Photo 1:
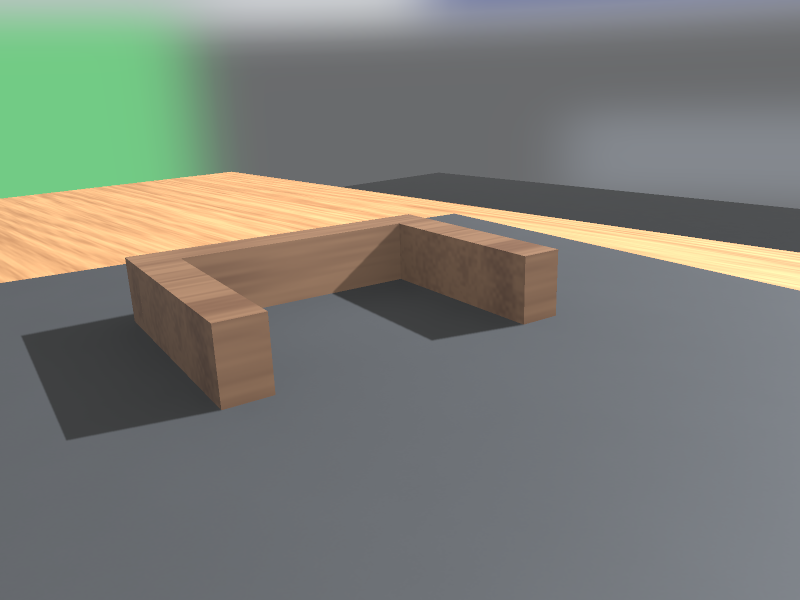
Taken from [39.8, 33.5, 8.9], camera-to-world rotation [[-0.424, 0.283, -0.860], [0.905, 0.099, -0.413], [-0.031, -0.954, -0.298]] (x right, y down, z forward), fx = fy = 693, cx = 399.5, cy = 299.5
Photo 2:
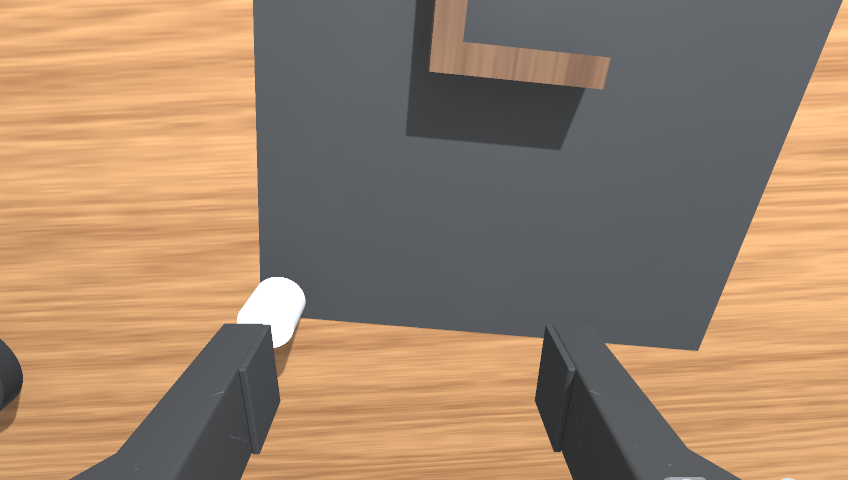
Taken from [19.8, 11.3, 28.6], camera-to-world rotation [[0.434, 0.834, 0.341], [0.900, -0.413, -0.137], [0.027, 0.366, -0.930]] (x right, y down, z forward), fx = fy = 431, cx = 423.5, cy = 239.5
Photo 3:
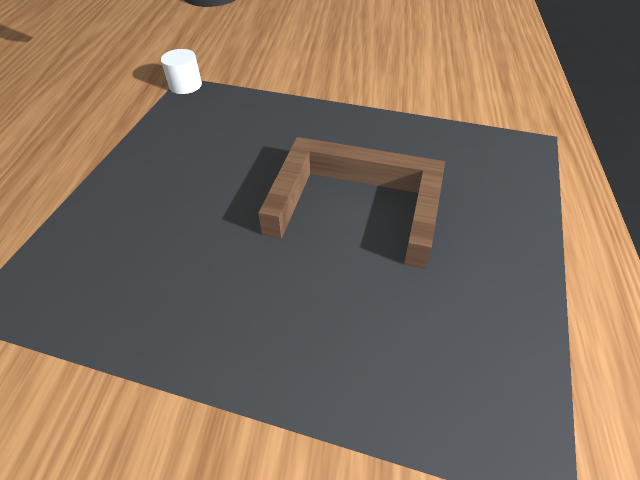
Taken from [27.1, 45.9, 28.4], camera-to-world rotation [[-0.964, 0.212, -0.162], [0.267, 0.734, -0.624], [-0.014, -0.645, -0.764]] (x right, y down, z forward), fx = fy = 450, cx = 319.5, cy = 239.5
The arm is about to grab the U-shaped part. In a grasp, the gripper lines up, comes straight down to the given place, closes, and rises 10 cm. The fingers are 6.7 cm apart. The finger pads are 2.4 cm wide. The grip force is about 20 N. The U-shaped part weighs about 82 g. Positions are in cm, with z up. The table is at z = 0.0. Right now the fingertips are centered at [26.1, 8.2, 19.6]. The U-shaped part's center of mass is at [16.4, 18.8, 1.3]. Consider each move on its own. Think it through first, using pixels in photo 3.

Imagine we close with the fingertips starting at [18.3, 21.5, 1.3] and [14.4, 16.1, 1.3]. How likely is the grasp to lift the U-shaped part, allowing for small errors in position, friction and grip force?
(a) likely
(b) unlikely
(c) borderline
Open fingertips: [348, 212] and [370, 162]
Their height above the table: 1.3 cm
Way in: a finger hits the U-shaped part at [383, 152].
Answer: b

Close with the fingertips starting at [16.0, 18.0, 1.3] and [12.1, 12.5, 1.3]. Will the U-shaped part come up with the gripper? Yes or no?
Open fingertips: [361, 179] and [380, 135]
Their height above the table: 1.3 cm
Way in: clear.
The fingers overlap it by 1.4 cm from their tips.
Width at the pads: 1.6 cm
Once gripped, the pads press on it head-on.
Weight: about 82 g
Center of mass: [359, 186], 2.7 cm horizontally from the middle of where it's gripped
The pads can hold that.
Answer: Yes

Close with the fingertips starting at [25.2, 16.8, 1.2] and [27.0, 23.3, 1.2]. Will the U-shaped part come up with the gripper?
Open fingertips: [255, 191] and [248, 251]
Their height above the table: 1.2 cm
Way in: clear.
The fingers overlap it by 1.5 cm from their tips.
They meet a corner or a slope.
That's too steep for friction to hold.
Answer: No

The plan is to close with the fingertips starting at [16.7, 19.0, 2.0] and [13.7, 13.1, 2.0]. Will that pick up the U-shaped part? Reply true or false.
Open fingertips: [357, 183] and [367, 135]
Their height above the table: 2.0 cm
Way in: clear.
The fingers overlap it by 0.7 cm from their tips.
Width at the pads: 1.8 cm
Once gripped, the pads press on it head-on.
Weight: about 82 g
Center of mass: [359, 186], 2.8 cm horizontally from the middle of where it's gripped
The pads can hold that.
Answer: true

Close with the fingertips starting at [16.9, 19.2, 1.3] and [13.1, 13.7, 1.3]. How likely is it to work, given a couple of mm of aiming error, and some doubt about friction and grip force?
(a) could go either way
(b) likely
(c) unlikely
Open fingertips: [355, 190] and [375, 144]
Their height above the table: 1.3 cm
Way in: clear.
The fingers overlap it by 1.4 cm from their tips.
Width at the pads: 1.8 cm
Once gripped, the pads press on it head-on.
Weight: about 82 g
Center of mass: [359, 186], 2.7 cm horizontally from the middle of where it's gripped
The pads can hold that.
Answer: b
